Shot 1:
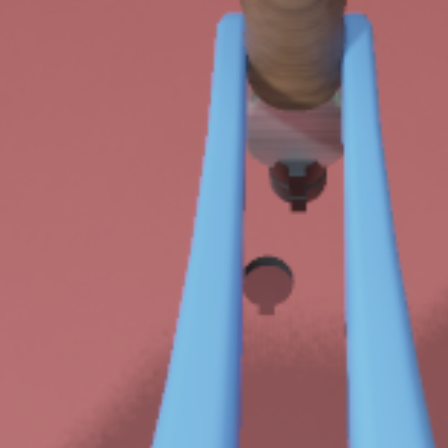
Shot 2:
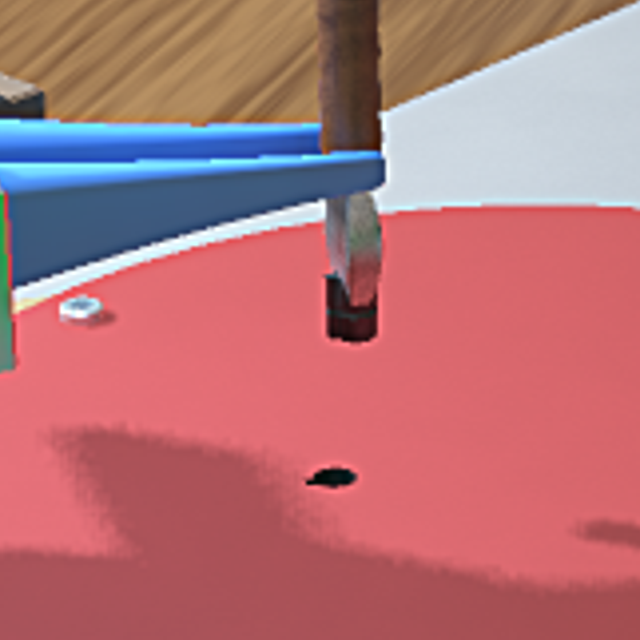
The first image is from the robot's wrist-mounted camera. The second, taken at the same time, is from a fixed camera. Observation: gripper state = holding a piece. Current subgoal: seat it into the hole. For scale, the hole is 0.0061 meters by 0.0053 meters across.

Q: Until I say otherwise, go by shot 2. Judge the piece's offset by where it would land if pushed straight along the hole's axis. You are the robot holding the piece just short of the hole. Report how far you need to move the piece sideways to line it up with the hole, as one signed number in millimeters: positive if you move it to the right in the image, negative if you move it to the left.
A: -3 mm
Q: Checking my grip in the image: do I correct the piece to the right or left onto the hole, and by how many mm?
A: Left, 3 mm
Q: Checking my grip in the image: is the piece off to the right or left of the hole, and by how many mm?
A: Right, 3 mm
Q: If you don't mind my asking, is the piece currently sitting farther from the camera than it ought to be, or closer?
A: closer
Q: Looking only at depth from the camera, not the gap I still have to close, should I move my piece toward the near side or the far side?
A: Toward the far side.
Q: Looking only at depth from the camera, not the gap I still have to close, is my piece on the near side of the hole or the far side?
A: It's on the near side.
